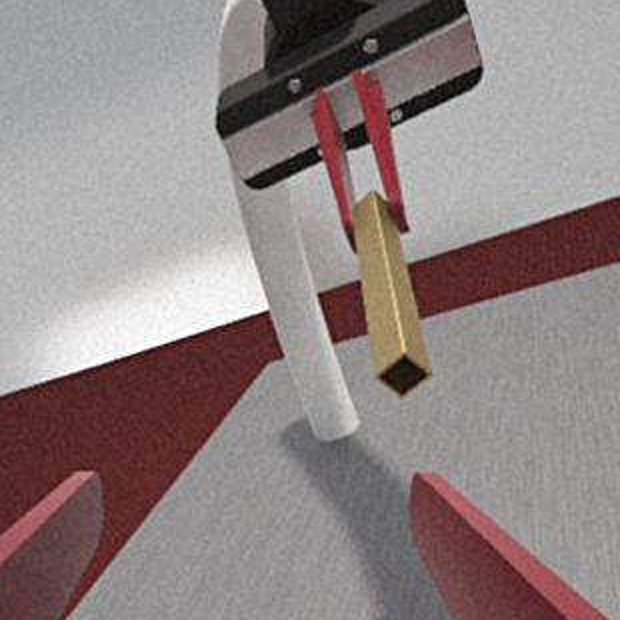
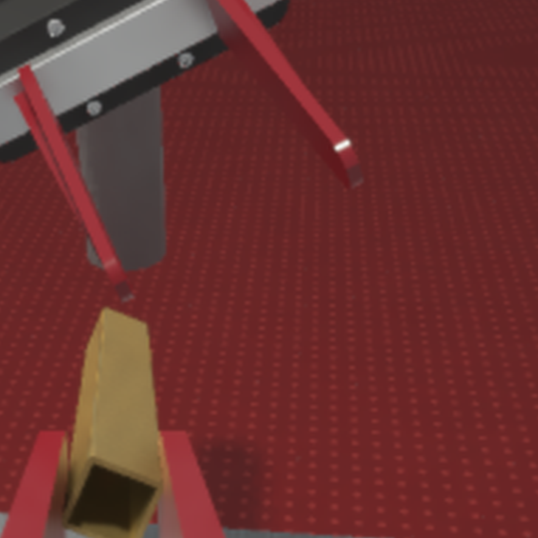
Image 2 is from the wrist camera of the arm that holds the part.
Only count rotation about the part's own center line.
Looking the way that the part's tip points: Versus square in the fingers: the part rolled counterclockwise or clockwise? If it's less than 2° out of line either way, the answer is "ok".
clockwise
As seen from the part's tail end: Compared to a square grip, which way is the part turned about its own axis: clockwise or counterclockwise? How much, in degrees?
clockwise, 22.3°
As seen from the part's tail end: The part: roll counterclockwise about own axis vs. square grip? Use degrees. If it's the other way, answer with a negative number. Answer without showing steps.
-22.3
